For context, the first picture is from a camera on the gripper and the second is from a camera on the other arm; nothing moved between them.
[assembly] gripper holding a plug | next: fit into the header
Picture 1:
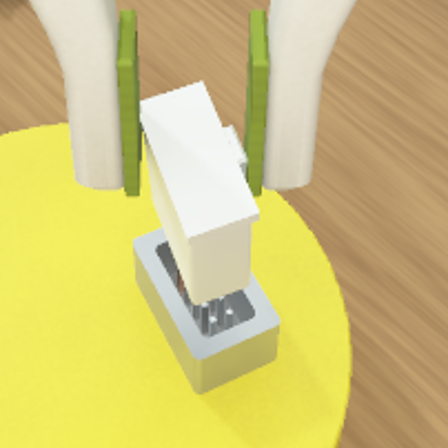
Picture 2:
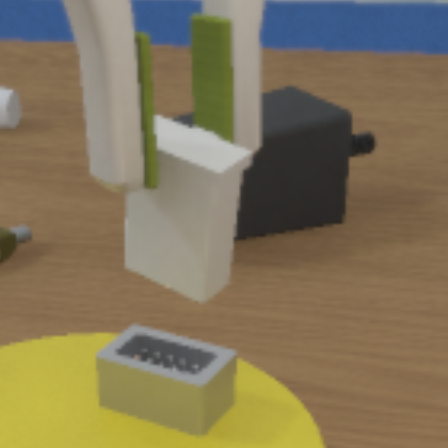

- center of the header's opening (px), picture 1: (204, 280)
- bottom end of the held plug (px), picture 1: (200, 240)
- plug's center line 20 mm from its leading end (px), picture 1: (195, 166)
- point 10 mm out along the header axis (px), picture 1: (204, 239)
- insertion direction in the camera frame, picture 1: [0.01, 0.63, 0.77]
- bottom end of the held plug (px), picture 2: (175, 275)
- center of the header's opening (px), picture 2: (165, 353)
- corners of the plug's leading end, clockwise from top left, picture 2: (121, 267), (150, 247), (230, 283), (202, 305)
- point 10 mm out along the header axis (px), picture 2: (164, 300)
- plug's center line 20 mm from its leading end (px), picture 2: (184, 158)
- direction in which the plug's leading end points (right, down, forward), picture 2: [-0.03, 0.72, 0.69]
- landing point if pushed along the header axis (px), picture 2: (177, 364)
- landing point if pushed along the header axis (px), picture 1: (200, 307)

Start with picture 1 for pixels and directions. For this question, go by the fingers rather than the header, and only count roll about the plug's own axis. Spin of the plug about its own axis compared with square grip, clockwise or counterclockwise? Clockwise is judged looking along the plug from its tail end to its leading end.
counterclockwise

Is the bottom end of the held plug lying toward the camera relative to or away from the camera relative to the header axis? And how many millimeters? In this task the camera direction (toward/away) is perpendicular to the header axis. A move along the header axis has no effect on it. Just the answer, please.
toward, 4.1 mm

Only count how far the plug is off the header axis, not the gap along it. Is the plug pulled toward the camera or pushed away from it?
pulled

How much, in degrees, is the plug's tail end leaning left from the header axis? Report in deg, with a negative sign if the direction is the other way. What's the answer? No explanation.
1

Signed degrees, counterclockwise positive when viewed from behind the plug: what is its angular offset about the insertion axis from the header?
-6

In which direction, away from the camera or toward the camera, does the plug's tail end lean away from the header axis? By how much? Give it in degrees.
toward, 10 degrees

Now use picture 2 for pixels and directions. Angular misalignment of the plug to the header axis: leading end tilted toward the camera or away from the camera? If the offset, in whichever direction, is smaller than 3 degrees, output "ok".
away
